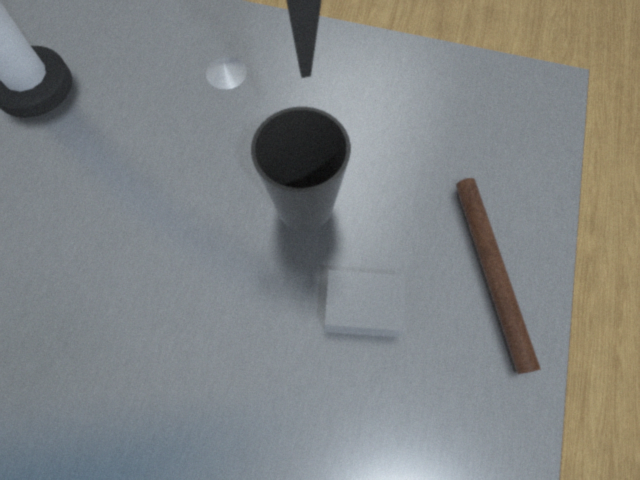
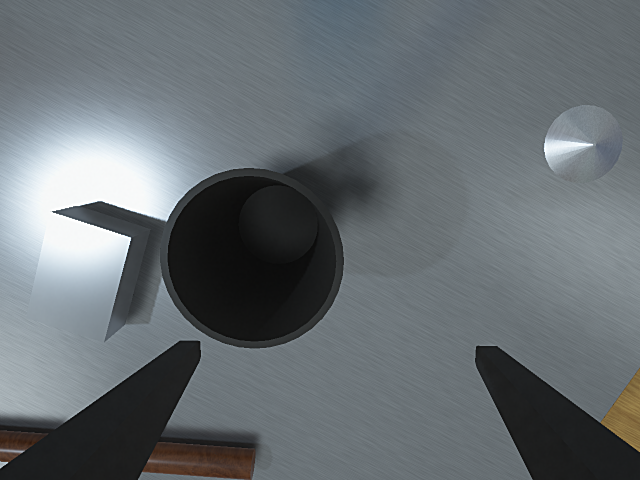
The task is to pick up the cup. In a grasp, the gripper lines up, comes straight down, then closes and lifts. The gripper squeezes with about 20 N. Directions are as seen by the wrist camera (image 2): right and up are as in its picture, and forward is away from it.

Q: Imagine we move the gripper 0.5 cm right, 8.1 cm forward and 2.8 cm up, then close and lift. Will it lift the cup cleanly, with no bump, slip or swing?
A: No.

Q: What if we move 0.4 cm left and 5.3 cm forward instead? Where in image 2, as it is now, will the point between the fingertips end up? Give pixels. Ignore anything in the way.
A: (322, 322)

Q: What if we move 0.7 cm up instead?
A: (336, 327)

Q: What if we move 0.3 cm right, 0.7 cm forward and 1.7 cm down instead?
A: (345, 404)

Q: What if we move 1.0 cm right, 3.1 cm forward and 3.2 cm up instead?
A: (362, 240)

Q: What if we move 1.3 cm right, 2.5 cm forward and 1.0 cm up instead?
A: (371, 305)

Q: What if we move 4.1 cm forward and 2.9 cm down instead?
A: (333, 408)

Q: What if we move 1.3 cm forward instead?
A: (334, 342)

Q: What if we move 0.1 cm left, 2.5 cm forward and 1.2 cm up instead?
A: (331, 300)
